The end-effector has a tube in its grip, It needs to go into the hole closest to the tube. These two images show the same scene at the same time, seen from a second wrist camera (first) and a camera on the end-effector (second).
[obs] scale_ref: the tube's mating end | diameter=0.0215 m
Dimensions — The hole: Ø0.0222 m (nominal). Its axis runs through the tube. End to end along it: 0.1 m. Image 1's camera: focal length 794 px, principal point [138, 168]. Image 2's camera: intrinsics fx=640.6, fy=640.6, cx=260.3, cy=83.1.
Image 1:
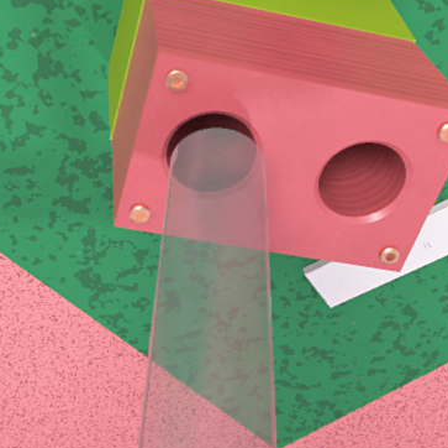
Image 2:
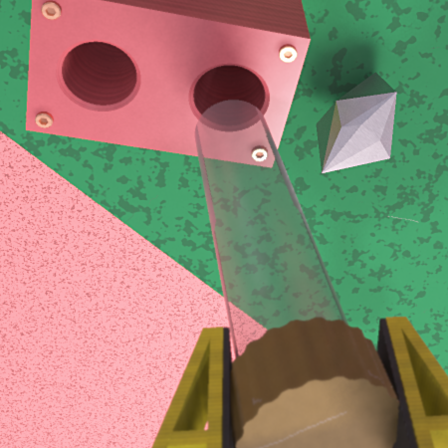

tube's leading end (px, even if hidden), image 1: [217, 164]
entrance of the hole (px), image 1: [212, 156]
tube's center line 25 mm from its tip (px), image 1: [214, 238]
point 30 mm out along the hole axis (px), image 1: [229, 228]
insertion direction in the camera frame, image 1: [-0.04, -0.52, 0.85]
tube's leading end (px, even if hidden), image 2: [230, 131]
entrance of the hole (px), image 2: [229, 98]
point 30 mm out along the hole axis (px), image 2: [229, 159]
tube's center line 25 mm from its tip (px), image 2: [244, 177]
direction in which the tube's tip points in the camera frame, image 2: [-0.18, -0.41, 0.89]
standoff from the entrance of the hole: 11.0 mm
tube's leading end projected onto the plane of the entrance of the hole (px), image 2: [230, 110]
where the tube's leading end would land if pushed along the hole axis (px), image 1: [211, 140]
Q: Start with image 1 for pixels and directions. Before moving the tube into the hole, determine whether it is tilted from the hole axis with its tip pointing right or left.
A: right
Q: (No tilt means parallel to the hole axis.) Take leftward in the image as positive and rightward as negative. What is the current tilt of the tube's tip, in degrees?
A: -9.5°
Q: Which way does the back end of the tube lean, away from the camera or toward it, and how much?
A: Away from the camera, 4.3 degrees.
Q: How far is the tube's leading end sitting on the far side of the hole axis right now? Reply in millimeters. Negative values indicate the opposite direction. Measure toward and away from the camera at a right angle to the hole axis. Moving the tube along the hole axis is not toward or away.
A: -4.3
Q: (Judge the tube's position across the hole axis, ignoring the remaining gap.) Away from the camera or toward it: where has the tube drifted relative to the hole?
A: Toward it
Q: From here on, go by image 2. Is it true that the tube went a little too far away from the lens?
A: Yes
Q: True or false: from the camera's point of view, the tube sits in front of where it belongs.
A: False
